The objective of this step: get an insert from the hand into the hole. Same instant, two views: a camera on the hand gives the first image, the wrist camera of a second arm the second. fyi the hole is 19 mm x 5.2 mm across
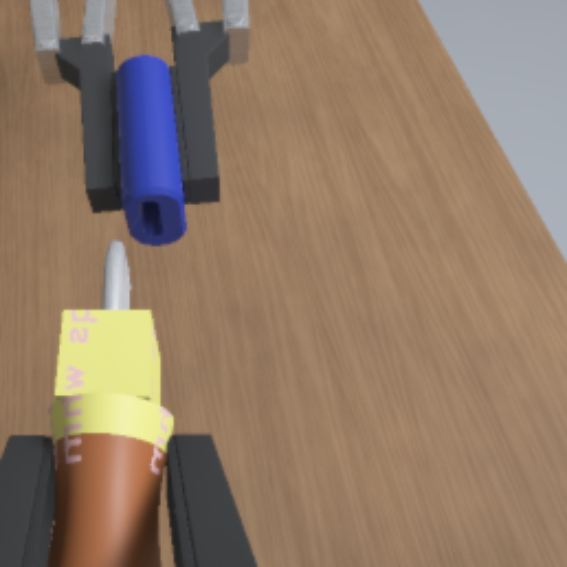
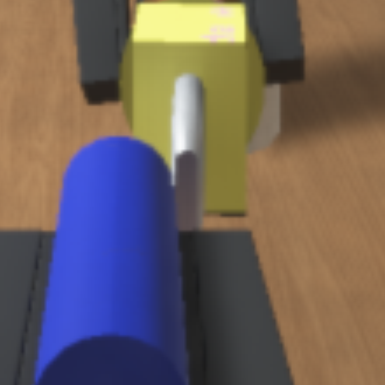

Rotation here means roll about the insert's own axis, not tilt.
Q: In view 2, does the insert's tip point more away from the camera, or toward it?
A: toward

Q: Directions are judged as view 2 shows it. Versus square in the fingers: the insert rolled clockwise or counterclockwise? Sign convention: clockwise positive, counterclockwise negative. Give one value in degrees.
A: 6

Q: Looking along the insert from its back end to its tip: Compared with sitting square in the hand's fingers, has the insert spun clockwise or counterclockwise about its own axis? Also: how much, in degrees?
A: counterclockwise, 6 degrees

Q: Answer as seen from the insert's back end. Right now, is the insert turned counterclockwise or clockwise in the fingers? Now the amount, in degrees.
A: counterclockwise, 6 degrees
